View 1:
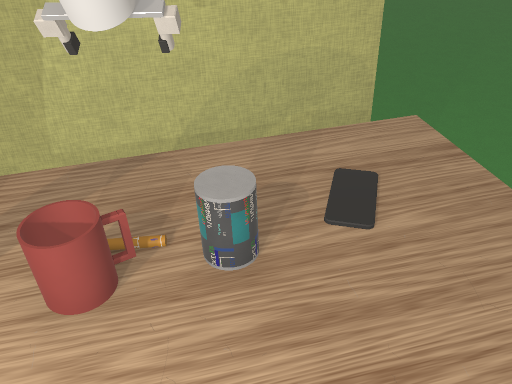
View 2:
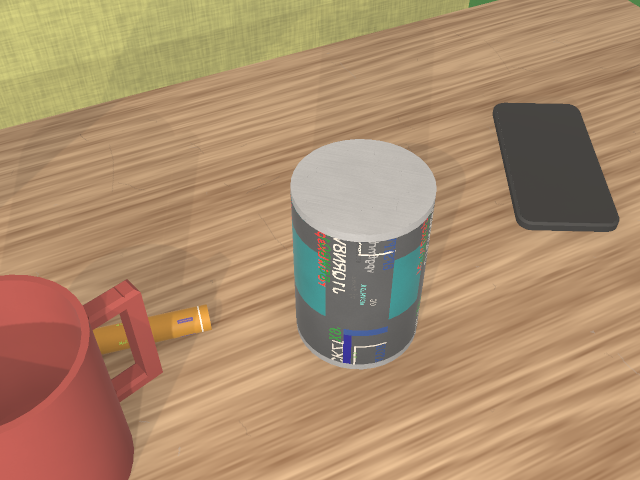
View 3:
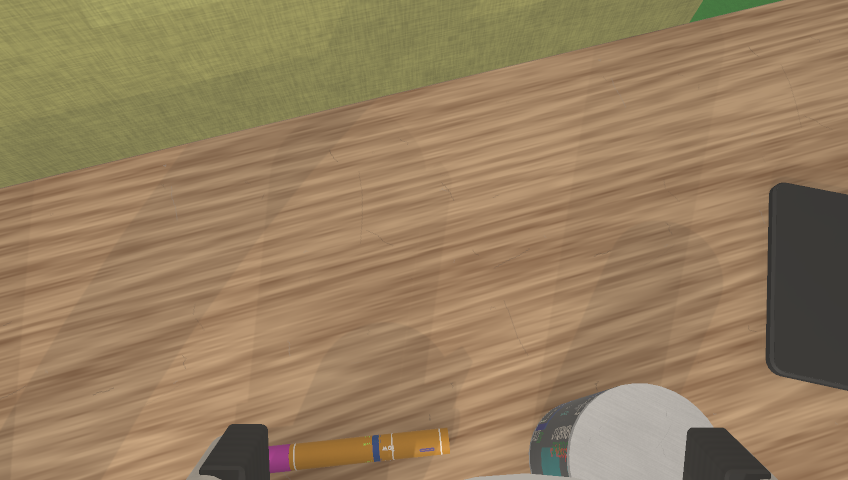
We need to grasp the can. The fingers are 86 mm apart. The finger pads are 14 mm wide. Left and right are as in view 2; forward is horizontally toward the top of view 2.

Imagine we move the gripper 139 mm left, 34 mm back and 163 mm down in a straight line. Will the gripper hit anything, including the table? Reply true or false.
false
